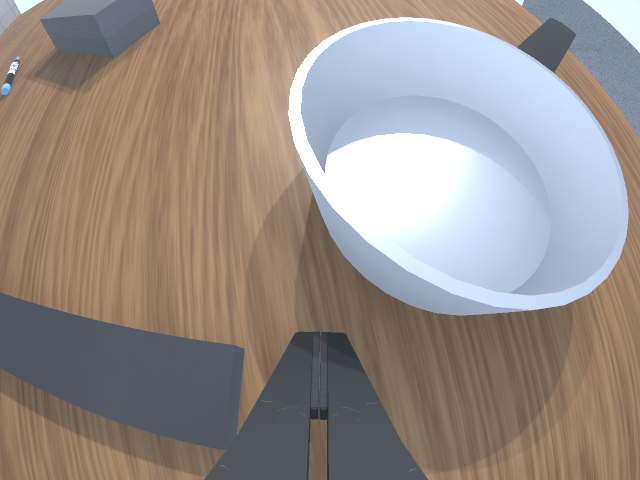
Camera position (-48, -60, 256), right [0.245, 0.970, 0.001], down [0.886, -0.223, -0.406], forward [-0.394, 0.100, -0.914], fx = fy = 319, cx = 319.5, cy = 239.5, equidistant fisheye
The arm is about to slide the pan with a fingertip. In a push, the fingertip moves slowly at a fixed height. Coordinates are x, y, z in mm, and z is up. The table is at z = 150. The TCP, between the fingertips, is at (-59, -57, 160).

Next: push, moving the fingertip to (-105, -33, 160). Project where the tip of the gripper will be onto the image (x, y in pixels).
(354, 191)

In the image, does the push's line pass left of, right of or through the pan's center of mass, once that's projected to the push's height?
Left of it

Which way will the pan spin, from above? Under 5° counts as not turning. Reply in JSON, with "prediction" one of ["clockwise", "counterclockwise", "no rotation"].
{"prediction": "clockwise"}
